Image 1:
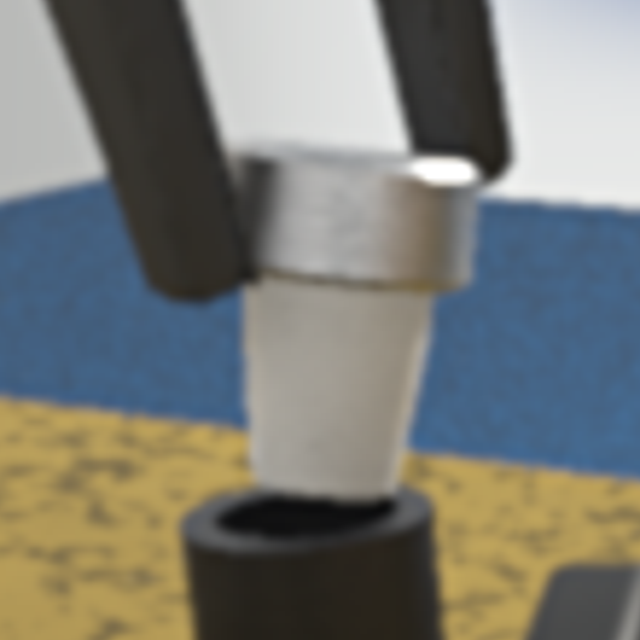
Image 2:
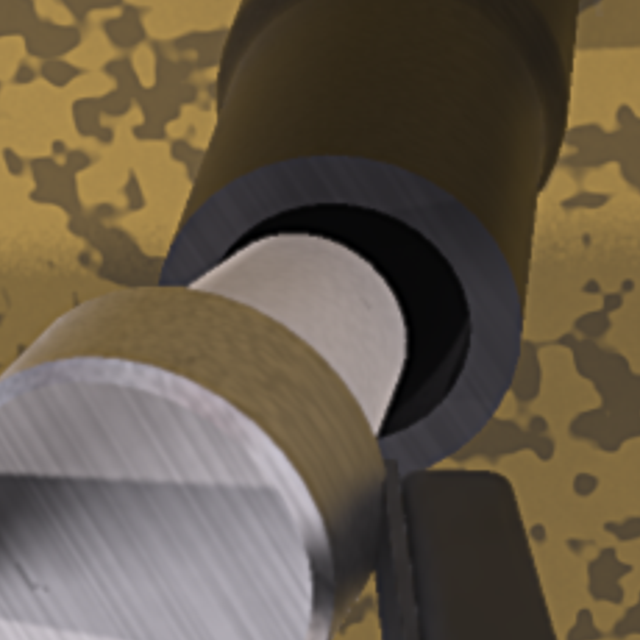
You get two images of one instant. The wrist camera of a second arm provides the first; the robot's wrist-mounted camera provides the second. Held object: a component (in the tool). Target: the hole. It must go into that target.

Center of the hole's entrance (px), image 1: (307, 512)
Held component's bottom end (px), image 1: (324, 483)
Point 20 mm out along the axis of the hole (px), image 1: (285, 314)
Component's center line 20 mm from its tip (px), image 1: (340, 282)
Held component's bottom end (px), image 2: (306, 330)
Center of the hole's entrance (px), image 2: (336, 326)
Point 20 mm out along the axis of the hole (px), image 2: (300, 473)
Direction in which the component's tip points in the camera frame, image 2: [0.37, -0.47, 0.80]
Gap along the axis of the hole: 2.7 mm
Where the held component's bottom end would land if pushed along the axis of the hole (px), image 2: (310, 312)
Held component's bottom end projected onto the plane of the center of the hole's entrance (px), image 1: (326, 510)
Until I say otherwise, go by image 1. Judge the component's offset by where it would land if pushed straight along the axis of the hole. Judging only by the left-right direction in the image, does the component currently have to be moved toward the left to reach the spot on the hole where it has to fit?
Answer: Yes
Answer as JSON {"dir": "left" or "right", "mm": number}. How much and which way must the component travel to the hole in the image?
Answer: {"dir": "left", "mm": 1.9}
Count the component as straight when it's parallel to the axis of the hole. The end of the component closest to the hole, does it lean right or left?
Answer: It leans left.
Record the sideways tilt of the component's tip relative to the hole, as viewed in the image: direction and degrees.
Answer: Left, 10°
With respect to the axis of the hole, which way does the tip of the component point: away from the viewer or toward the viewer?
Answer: Toward
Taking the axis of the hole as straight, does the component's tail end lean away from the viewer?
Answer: Yes
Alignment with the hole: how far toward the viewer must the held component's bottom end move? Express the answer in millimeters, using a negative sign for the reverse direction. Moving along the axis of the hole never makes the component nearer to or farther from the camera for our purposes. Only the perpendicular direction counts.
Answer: 0.3
